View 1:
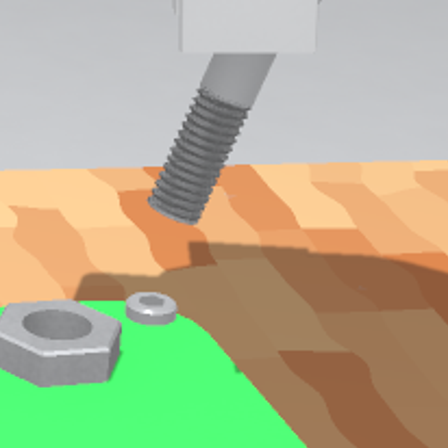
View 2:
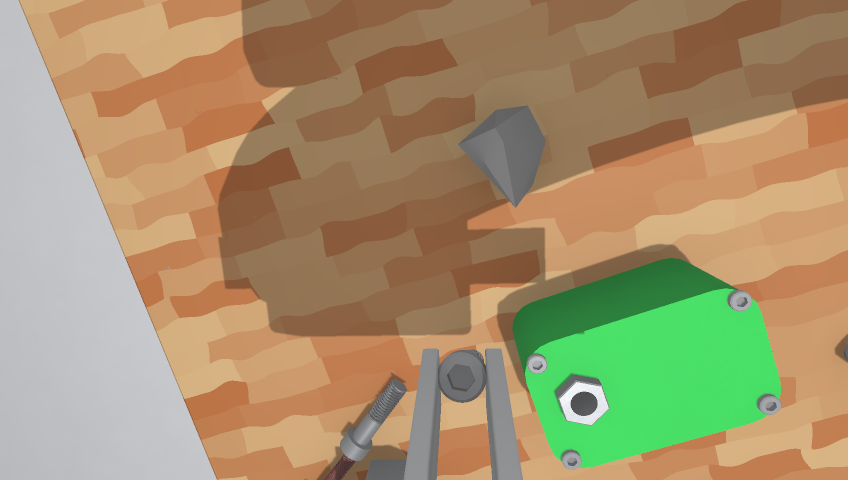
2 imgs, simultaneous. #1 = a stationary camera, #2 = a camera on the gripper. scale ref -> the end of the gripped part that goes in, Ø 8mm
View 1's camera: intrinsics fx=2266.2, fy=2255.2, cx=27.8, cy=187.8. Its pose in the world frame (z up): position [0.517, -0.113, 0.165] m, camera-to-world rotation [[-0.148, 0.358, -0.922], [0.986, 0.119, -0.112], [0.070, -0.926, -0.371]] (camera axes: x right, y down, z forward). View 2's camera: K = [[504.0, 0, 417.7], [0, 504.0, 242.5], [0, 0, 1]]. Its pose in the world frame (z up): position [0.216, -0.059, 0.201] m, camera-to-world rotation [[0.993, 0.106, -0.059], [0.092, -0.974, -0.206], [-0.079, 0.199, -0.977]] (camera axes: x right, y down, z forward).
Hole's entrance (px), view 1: (57,324)
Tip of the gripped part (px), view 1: (172,212)
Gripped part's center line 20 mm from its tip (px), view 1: (232,82)
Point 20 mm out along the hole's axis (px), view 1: (69,174)
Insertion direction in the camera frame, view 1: [-0.07, 0.93, 0.37]
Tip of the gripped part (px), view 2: (472,361)
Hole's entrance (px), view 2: (584,403)
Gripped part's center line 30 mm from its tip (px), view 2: (463,373)
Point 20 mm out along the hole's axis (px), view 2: (600,439)
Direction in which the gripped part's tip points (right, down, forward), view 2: [0.18, 0.12, 0.98]
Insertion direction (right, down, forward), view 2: [0.08, -0.20, 0.98]
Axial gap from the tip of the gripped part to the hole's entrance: 1 mm
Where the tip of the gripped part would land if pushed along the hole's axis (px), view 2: (472,359)
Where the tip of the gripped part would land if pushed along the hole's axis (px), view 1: (171,221)
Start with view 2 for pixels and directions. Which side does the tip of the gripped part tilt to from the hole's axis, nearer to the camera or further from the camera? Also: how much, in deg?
Further, 19°
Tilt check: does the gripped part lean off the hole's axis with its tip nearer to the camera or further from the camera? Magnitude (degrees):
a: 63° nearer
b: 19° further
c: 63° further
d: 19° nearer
b
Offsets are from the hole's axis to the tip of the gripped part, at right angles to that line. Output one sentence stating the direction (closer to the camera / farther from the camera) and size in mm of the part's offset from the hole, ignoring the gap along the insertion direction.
The part is 24 mm closer to the camera.
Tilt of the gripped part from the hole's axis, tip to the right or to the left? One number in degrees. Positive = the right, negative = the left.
0
